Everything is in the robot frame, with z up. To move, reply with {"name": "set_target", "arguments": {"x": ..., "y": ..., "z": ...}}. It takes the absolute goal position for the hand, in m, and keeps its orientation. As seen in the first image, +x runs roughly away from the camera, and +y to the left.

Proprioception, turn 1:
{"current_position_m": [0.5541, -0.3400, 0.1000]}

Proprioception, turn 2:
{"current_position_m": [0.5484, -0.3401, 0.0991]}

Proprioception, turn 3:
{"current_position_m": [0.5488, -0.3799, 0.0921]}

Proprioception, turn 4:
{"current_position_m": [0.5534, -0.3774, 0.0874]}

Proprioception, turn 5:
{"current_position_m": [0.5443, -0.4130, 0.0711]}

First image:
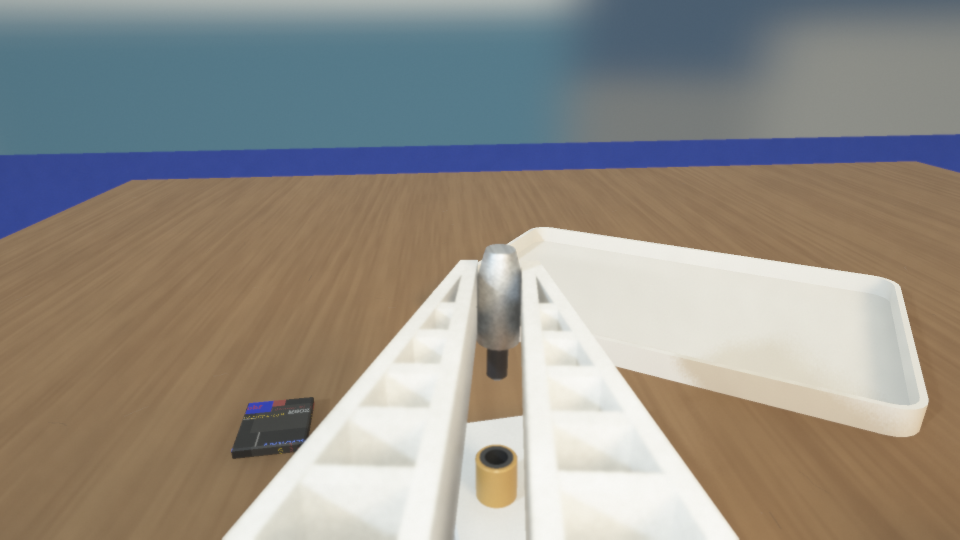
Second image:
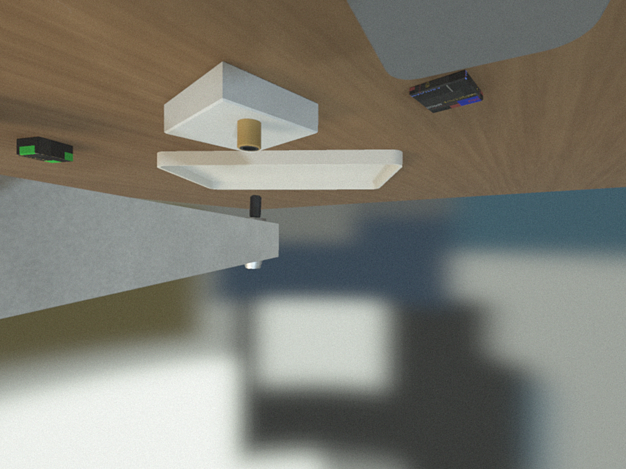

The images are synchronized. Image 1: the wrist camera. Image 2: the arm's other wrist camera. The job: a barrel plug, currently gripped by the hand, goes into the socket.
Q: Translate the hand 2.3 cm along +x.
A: {"name": "set_target", "arguments": {"x": 0.5673, "y": -0.4130, "z": 0.0711}}
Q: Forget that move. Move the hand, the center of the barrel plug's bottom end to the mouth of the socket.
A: {"name": "set_target", "arguments": {"x": 0.5393, "y": -0.4125, "z": 0.0496}}
